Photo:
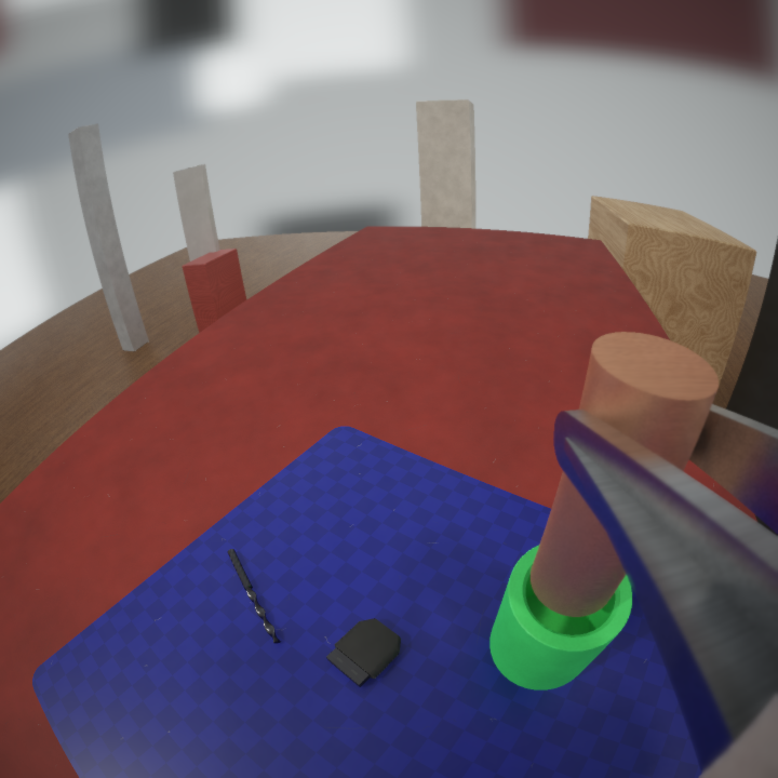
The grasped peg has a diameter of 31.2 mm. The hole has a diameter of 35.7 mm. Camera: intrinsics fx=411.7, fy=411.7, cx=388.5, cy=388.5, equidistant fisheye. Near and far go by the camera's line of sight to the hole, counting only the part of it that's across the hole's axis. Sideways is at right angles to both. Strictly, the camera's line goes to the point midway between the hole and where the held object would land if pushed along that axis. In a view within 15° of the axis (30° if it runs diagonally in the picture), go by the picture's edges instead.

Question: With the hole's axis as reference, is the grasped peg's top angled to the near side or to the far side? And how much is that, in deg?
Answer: Far side, 1.4°
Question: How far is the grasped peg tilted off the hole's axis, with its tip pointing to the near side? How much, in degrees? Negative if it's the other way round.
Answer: 1.4
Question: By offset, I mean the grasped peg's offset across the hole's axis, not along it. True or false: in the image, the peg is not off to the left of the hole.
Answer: False
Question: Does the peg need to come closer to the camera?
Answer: No.
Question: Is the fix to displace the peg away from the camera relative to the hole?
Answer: Yes
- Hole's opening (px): (572, 590)
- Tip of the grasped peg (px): (573, 578)
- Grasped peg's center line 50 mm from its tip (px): (619, 475)
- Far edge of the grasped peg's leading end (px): (589, 548)
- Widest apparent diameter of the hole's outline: 91 px
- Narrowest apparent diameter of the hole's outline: 80 px
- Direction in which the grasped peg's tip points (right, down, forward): [0.05, 0.85, 0.53]
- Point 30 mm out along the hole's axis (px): (597, 544)
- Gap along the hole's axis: 10.6 mm
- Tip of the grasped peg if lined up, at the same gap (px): (580, 576)
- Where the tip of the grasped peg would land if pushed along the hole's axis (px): (565, 592)
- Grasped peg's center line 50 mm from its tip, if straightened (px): (619, 479)
